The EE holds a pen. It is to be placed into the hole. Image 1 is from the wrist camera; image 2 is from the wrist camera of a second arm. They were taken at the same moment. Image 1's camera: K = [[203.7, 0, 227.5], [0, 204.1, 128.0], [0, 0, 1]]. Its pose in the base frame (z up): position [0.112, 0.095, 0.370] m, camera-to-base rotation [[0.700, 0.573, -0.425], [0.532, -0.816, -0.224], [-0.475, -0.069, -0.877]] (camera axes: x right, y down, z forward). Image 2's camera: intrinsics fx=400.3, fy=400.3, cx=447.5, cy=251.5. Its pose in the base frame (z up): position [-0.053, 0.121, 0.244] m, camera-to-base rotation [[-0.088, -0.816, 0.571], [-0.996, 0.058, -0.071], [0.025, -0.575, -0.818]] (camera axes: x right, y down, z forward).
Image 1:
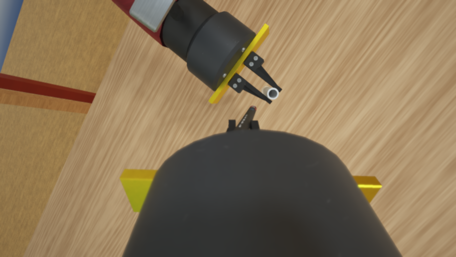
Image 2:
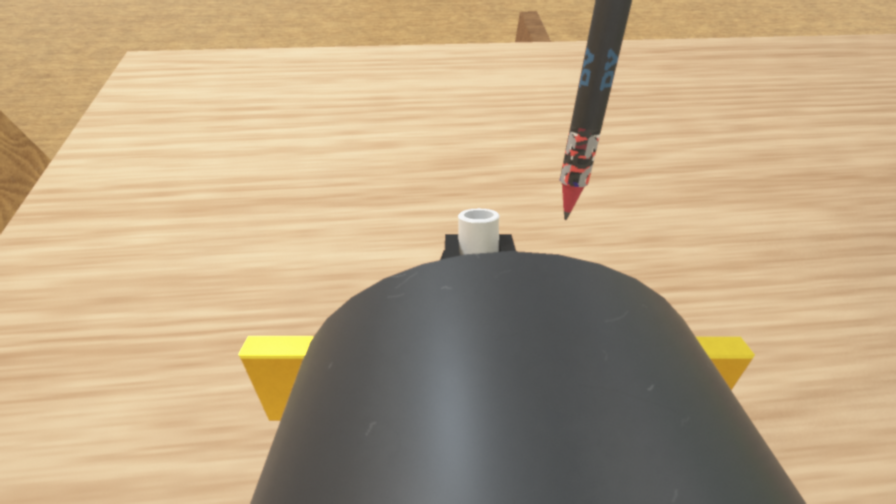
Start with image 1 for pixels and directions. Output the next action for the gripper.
Tilt the pen's tail end 8 deg right, pivoting on its leading end. Move the pen 21.3 mm right and 15.9 mm toward the top of the picture. Then push it straight in.
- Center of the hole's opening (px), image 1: [272, 93]
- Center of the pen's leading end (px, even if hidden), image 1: [253, 107]
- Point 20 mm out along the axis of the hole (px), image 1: [276, 95]
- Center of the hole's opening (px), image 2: [478, 214]
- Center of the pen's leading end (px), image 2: [565, 219]
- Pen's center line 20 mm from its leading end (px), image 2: [579, 154]
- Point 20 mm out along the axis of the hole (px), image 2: [479, 150]
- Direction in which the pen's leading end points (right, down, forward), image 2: [-0.05, 0.86, 0.51]
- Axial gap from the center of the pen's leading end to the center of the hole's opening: 0.2 mm
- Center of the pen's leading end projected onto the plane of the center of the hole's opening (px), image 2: [565, 220]
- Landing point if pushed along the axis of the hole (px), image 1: [253, 107]
